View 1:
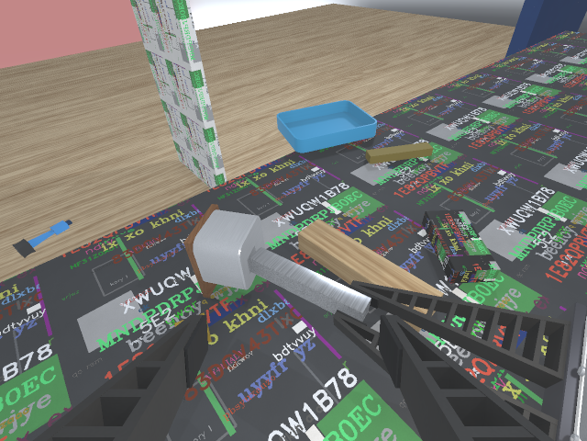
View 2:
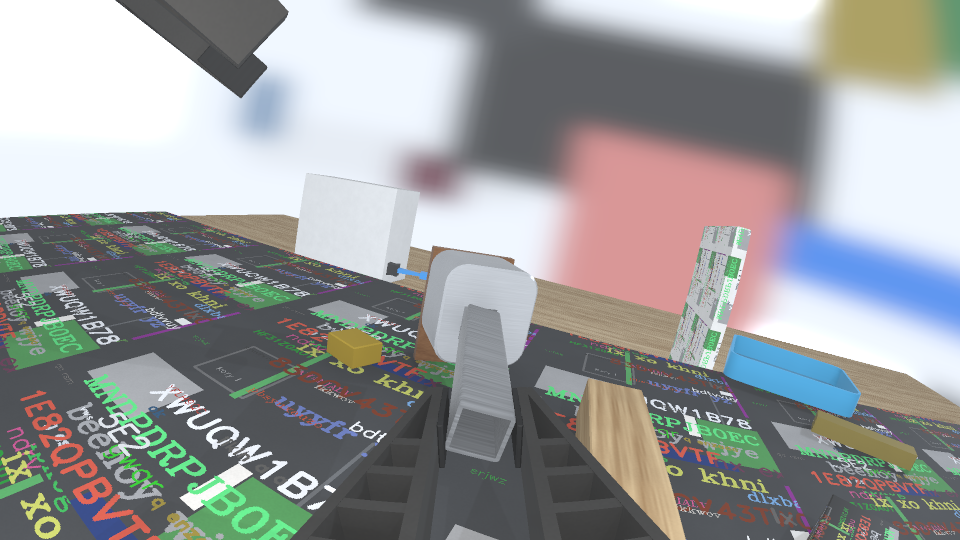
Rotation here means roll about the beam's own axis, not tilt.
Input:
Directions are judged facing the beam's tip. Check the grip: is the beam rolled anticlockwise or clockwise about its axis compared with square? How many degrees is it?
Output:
anticlockwise, 17.5°
